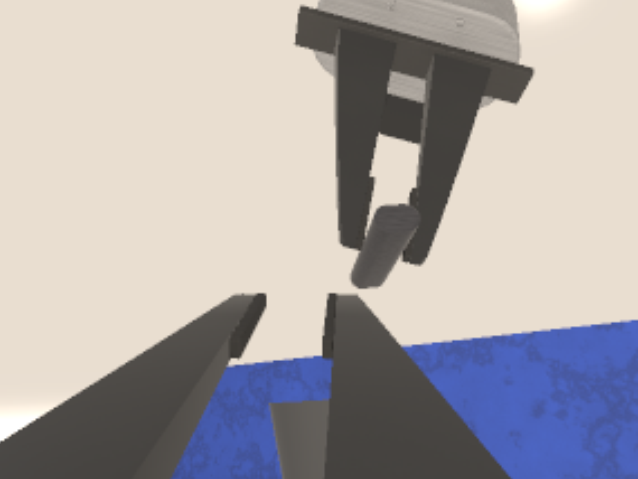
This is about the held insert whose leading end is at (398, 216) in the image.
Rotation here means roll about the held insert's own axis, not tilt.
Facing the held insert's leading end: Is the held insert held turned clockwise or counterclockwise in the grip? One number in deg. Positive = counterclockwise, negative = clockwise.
19

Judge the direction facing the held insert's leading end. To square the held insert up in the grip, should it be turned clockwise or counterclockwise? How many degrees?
19° clockwise

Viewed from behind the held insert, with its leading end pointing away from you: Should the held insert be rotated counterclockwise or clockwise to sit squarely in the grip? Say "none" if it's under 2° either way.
Counterclockwise

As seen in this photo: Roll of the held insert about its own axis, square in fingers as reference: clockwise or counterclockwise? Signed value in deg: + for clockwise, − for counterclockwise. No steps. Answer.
-19
